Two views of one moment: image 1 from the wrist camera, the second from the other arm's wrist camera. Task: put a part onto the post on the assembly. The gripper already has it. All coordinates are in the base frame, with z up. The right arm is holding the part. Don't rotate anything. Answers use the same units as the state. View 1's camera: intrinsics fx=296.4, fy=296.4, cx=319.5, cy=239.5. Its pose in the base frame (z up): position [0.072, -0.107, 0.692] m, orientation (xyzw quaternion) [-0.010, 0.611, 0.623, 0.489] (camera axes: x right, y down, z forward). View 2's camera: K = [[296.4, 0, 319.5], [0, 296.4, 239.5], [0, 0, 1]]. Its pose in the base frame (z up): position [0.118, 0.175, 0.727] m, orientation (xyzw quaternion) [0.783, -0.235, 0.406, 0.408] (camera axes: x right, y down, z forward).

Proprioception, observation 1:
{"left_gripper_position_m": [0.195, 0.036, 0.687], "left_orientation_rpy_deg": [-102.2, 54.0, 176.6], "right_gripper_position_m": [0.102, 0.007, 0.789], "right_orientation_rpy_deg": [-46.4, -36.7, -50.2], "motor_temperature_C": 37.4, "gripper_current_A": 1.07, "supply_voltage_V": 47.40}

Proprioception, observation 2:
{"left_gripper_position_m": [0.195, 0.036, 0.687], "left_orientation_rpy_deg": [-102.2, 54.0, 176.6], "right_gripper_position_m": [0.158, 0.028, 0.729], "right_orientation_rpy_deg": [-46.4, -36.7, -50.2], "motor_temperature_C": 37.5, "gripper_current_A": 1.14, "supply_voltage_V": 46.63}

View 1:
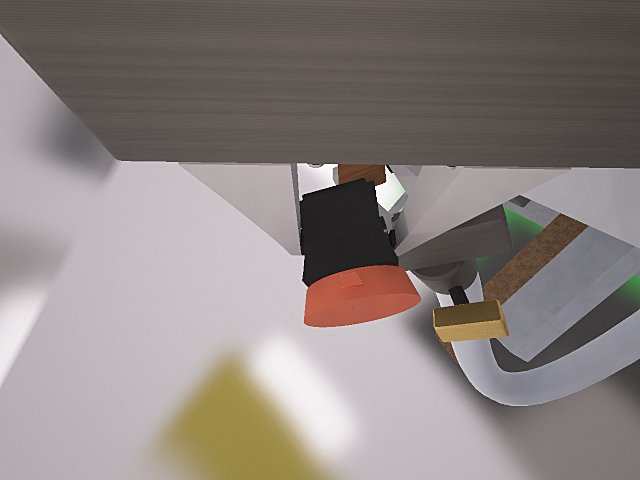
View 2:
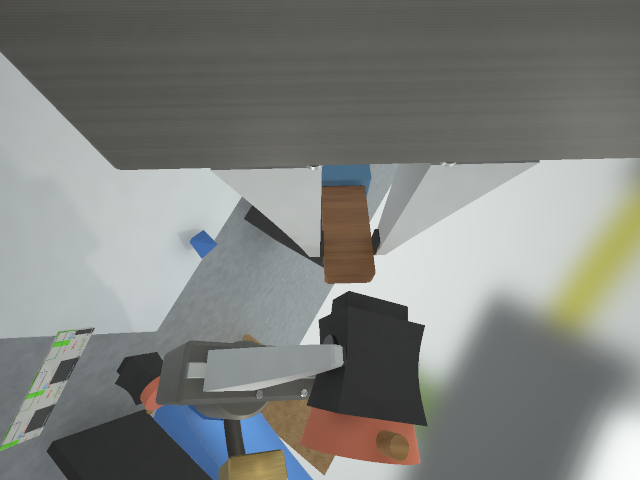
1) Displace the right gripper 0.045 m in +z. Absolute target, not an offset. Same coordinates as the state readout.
[0.158, 0.028, 0.774]
